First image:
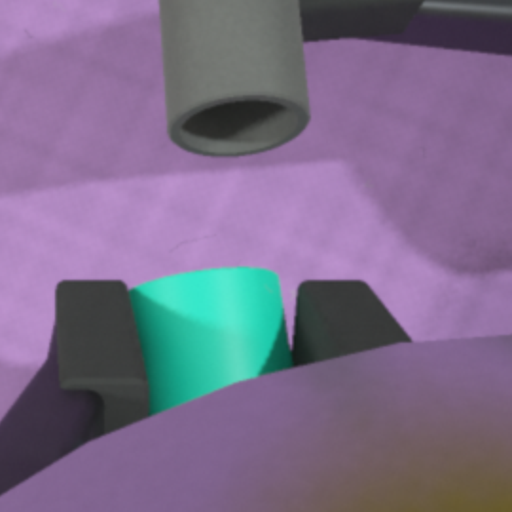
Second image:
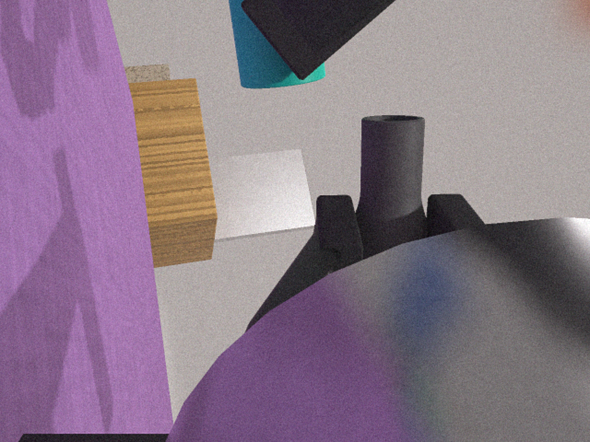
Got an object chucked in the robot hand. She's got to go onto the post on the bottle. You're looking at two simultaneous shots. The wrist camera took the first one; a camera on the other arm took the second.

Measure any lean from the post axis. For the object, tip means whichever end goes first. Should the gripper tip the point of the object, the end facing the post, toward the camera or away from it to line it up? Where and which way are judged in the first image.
Away from it
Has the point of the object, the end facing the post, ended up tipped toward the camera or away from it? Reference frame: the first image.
Toward the camera
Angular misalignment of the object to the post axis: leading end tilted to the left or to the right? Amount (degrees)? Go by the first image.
4° left
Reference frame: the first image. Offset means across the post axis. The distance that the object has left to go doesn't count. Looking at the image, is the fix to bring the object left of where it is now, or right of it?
The fix is to bring it right.
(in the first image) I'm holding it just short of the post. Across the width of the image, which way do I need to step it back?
To the right.
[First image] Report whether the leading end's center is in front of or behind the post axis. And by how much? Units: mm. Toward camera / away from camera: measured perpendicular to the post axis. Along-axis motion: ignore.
28 mm behind
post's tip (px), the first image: [238, 128]
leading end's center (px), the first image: [198, 287]
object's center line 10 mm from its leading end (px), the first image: [208, 358]
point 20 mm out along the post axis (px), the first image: [252, 292]
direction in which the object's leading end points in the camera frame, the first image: [-0.11, -0.97, 0.19]
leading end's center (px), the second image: [283, 81]
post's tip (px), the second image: [393, 118]
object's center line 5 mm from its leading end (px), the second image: [280, 61]
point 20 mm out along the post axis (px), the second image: [395, 37]
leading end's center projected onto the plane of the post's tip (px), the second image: [284, 120]
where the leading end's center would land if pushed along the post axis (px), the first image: [193, 220]
